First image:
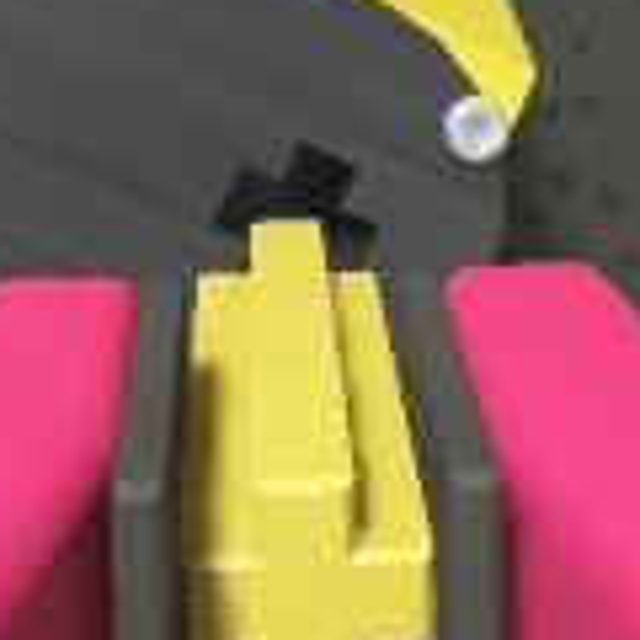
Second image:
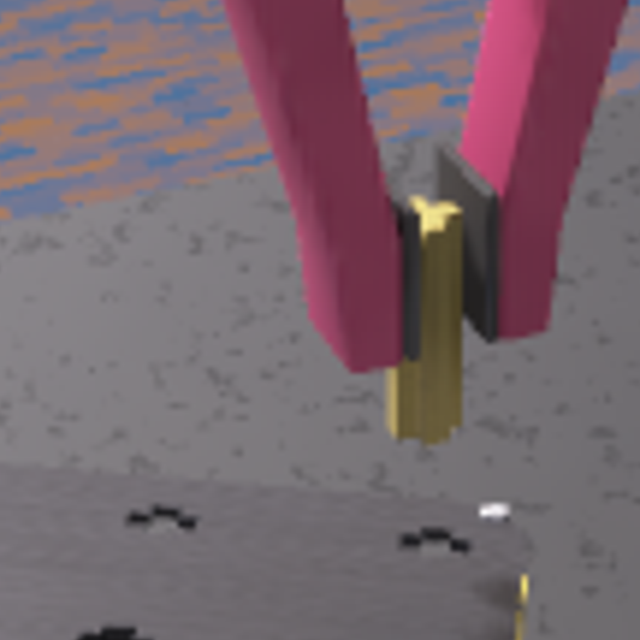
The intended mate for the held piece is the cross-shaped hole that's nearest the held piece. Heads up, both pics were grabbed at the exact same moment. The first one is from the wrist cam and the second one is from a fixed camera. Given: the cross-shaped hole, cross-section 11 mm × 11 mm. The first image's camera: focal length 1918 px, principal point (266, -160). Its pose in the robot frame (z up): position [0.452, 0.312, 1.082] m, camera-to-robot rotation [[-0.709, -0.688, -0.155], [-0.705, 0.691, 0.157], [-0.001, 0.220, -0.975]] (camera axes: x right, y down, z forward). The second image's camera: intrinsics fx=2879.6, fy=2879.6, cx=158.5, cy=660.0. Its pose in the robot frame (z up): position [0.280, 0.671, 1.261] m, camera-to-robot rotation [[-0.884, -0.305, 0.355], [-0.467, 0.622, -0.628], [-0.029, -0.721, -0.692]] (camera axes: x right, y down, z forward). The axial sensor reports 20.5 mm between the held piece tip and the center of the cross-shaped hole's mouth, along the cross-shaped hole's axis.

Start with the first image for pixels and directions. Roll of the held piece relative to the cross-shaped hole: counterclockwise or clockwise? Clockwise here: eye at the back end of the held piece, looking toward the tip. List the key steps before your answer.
Across its tip, its midline runs from (206, 307) to (366, 302)
Matched to the cross-shaped hole, that would run from (214, 271) to (358, 338)
So it's rolled about 27° counterclockwise
Answer: Counterclockwise
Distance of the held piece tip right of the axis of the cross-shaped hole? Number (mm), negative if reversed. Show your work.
Tip at (286, 304), cross-shaped hole at (298, 229)
Gap along the axis ≈ 20.5 mm
Pushed straight in, it lands at (247, 246)
Its miss has a component of 51.0 px left
Scale that way ≈ 13.95 px/mm
Offset = 51.0 / 13.95 = 3.7 mm
Answer: -3.7
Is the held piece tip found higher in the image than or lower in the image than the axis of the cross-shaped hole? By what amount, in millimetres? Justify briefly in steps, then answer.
Tip at (286, 304), cross-shaped hole at (298, 229)
Gap along the axis ≈ 20.5 mm
Pushed straight in, it lands at (247, 246)
Its miss has a component of 16.5 px down in the image
Scale that way ≈ 14.16 px/mm
Offset = 16.5 / 14.16 = 1.2 mm
Answer: Lower, 1.2 mm
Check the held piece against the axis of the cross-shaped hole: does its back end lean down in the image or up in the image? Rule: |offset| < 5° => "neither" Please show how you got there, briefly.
Tip at (286, 304)
30 mm back along its center line: (301, 526)
If it were straight, that would be at (377, 439)
The difference has a component of 87.0 px down in the image
At about 22.58 px/mm, that's 87.0 / 22.58 = 3.9 mm
Its back end leans asin(3.9 / 30) = 7° that way, so its tip points up in the image
Answer: Down
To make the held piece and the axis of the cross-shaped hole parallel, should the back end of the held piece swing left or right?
Right
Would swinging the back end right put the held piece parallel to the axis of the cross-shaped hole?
Yes
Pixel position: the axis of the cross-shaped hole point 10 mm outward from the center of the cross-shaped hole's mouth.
(319, 253)
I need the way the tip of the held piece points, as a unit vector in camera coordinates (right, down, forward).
[-0.01, -0.09, 1.00]
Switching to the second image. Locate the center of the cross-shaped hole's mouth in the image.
(435, 543)
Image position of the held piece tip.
(424, 429)
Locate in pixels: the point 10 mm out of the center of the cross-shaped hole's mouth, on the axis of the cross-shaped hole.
(439, 485)
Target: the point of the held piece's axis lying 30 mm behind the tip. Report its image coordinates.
(424, 258)
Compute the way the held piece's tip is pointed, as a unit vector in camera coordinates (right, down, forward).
[0.06, 0.80, 0.59]
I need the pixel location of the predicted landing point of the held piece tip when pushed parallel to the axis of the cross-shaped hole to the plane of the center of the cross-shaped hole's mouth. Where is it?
(416, 548)
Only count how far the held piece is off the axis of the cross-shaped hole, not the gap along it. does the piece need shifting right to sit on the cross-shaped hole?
yes
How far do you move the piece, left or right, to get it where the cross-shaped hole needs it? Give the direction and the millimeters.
2.9 mm right
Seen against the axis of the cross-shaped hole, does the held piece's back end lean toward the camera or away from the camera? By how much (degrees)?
Toward, 9°
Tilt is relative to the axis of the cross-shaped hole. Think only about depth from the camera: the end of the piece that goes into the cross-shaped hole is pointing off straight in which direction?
Away from the camera
